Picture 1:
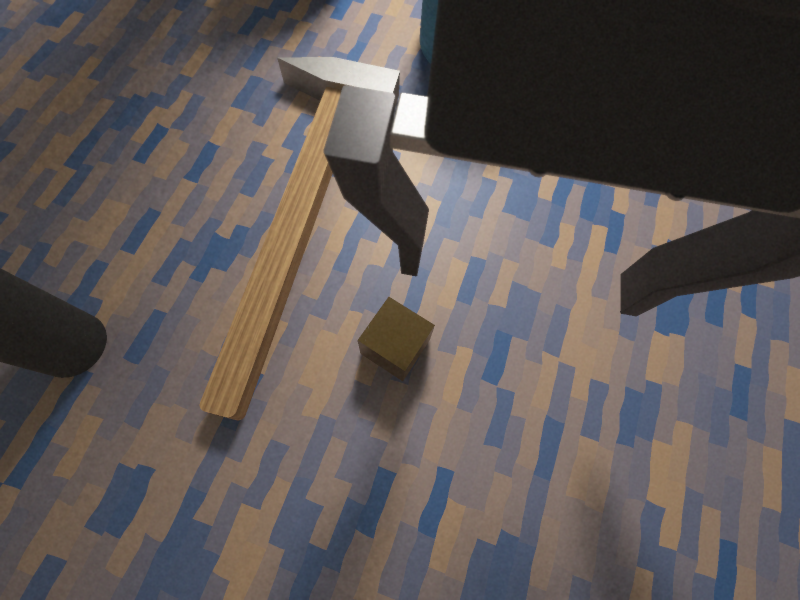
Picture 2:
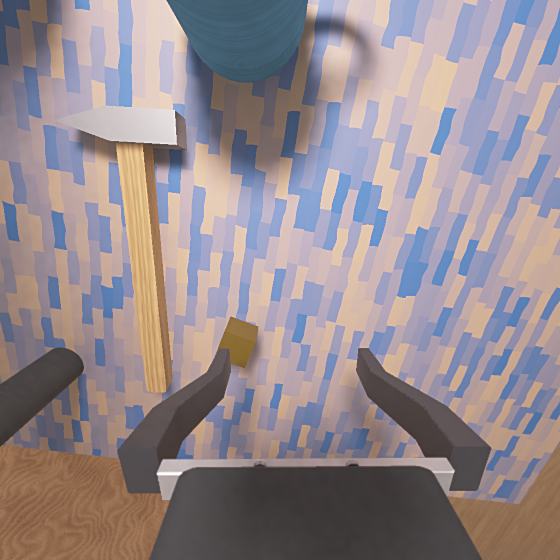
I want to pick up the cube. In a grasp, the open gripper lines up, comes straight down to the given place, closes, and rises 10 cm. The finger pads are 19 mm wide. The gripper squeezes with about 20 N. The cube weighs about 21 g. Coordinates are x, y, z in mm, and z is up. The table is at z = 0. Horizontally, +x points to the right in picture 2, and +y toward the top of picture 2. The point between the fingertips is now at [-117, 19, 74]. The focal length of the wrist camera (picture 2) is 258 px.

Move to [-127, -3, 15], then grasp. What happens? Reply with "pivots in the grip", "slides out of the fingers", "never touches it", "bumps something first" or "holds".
bumps something first

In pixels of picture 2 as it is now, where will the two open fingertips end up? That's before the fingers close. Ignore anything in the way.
[231, 342] and [324, 341]

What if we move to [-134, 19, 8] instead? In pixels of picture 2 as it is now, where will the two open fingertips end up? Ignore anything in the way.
[224, 317] and [317, 316]

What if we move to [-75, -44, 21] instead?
[288, 383] and [378, 383]

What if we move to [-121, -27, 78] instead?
[227, 418] and [346, 418]

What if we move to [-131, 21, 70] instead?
[209, 354] and [334, 353]
